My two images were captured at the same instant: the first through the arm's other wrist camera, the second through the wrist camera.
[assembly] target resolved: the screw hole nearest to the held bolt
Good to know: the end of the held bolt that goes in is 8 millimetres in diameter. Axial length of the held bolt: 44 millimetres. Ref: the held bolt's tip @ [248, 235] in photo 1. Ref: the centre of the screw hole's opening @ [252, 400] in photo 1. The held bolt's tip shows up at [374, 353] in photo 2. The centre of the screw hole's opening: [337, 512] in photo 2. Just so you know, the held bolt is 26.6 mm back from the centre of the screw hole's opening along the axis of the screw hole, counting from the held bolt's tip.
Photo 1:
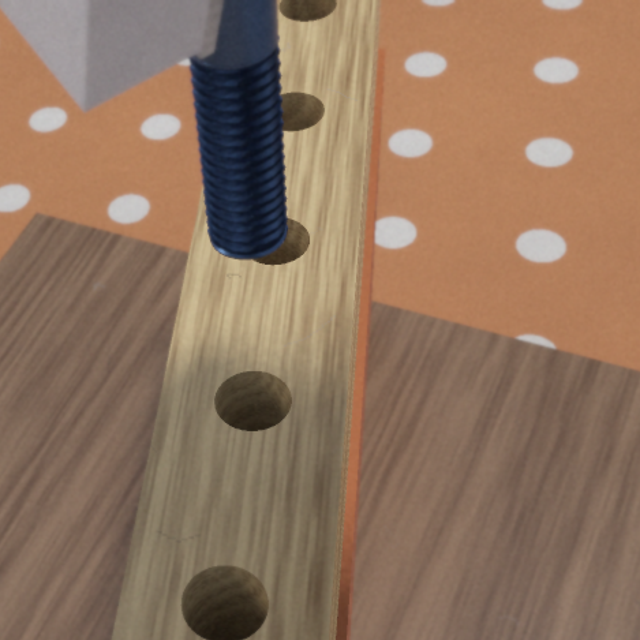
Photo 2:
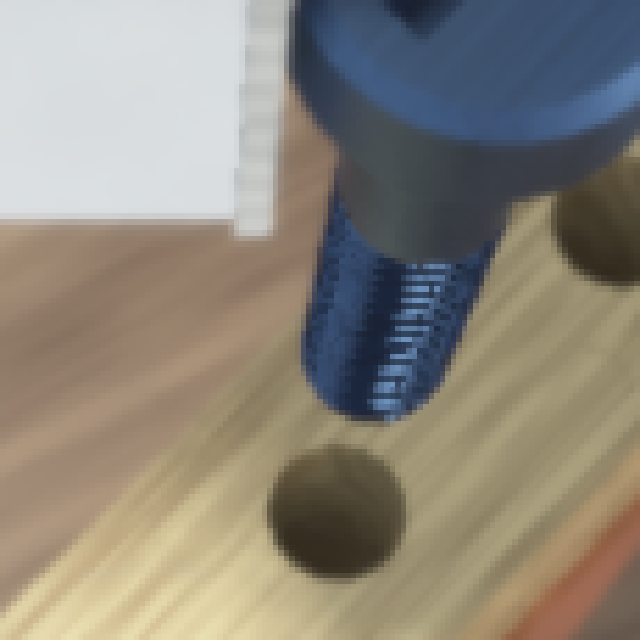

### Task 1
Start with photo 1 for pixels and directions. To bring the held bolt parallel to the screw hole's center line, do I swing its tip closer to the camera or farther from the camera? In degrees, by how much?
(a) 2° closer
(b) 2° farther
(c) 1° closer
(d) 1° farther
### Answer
b
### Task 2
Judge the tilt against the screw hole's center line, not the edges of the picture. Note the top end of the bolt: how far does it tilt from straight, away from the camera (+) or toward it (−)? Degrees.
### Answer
2°
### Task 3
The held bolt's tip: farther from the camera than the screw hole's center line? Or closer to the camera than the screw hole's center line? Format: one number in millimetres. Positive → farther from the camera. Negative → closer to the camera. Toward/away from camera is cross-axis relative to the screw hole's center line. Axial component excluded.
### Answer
+0.2
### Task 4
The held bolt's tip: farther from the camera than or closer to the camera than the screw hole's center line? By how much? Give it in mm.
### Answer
farther, 0.2 mm
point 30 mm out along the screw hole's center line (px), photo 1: [240, 212]
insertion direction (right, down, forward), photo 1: [0.17, 0.64, 0.75]
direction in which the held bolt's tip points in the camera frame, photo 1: [0.18, 0.66, 0.73]
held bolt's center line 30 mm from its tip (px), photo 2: [452, 97]
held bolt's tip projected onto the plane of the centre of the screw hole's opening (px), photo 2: [327, 509]
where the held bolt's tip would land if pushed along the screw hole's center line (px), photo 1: [258, 398]
